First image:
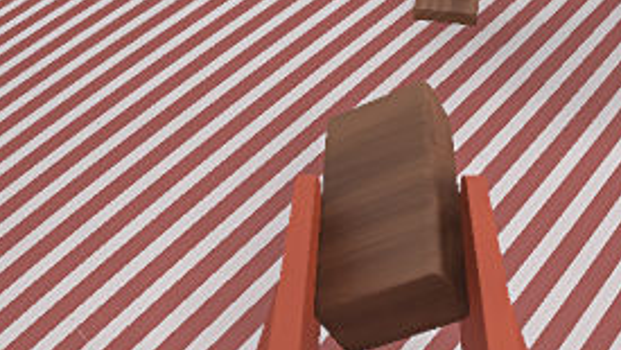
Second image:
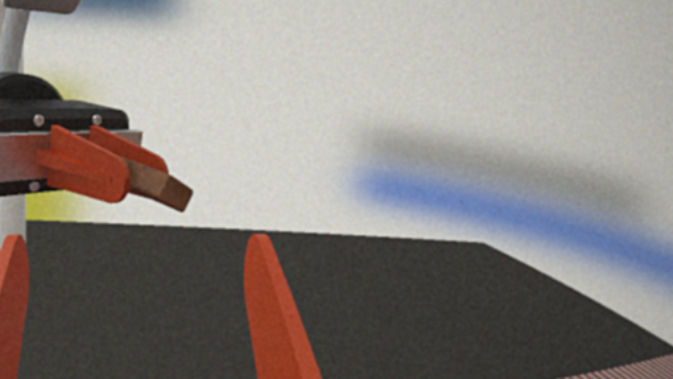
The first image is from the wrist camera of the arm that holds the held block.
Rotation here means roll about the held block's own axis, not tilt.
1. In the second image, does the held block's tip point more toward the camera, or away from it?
toward

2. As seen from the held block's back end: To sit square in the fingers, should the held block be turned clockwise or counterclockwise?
clockwise

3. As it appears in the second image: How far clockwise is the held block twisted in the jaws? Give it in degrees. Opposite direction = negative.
27

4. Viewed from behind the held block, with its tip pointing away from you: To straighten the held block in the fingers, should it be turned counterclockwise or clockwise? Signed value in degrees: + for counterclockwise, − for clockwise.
-27
